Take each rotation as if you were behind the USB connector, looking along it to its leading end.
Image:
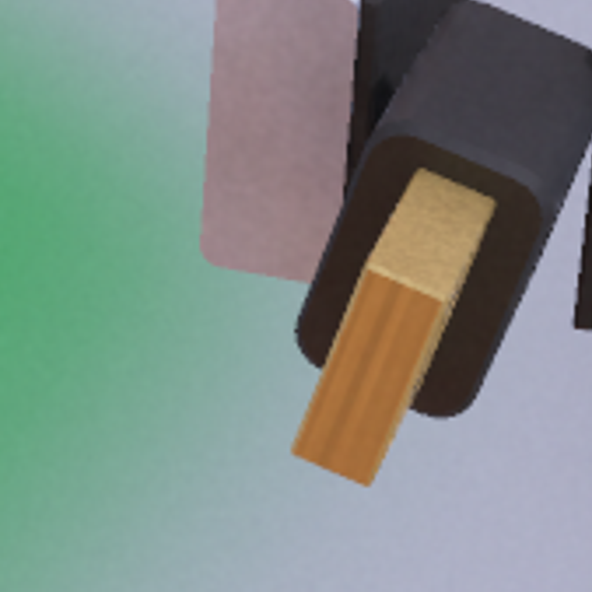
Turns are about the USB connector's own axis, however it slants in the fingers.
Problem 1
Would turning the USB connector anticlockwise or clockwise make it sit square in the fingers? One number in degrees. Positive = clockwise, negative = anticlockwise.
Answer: +15
